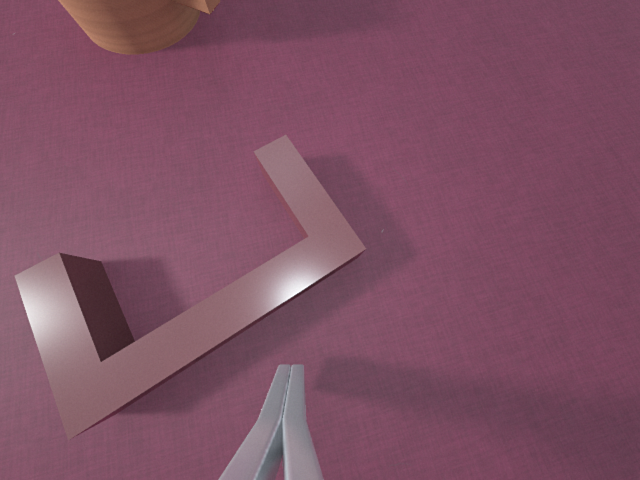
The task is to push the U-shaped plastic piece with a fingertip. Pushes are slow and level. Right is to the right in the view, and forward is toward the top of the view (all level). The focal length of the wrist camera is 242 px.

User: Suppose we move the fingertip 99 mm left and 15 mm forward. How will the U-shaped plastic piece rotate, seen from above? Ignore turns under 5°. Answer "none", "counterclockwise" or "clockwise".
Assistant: clockwise
